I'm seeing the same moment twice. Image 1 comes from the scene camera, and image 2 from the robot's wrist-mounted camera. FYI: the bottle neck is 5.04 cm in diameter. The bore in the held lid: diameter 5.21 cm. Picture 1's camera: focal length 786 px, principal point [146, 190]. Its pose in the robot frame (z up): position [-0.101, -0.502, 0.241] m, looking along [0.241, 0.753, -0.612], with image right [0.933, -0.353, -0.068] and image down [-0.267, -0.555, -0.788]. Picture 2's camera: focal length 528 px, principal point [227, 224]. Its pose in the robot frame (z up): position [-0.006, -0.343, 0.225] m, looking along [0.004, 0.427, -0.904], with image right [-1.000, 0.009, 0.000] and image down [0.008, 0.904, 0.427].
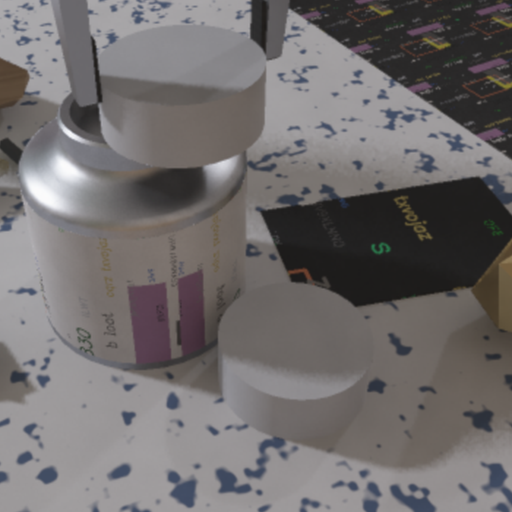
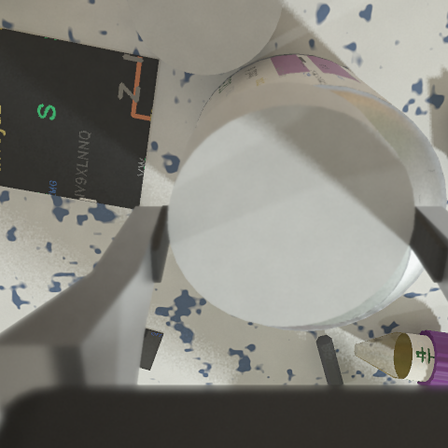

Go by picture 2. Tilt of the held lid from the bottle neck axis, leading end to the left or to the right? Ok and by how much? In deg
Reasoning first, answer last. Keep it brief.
Leading end at [281, 188]
20 mm back along its center line: [289, 221]
If it were straight, that would be at [290, 220]
The difference has a component of 1.3 px to the left
At about 4.39 px/mm, that's 1.3 / 4.39 = 0.3 mm
Its tail end leans asin(0.3 / 20) = 1° that way, so its leading end points to the right
So: right, 1°
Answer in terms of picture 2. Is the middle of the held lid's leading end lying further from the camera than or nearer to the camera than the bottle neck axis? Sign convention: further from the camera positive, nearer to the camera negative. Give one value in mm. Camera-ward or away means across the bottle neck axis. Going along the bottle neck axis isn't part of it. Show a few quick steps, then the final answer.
Picture 2: leading end at [281, 188], bottle neck at [323, 255]
Picture 1: leading end at [182, 121], bottle neck at [127, 106]
Let g be the gap along the axis, d the offset away from picture 2's camera, and s the offset to the right in picture 2
s ≈ -5.5 mm
In picture 2 it looks -20.0 mm out along the axis: 0.5 g + 0.86 d + 0.03 s = -20.0
In picture 1 it looks -7.1 mm out along the axis: 0.85 g + 0.43 d - 0.3 s = -7.1
Solving: g = 1.9 mm, d = -24.2 mm
So: -24.2
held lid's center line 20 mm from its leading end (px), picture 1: [180, 69]
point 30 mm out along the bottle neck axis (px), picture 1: [119, 29]
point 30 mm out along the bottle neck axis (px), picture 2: [344, 317]
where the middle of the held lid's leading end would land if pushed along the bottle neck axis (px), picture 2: [281, 185]
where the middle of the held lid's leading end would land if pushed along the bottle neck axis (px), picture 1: [182, 126]
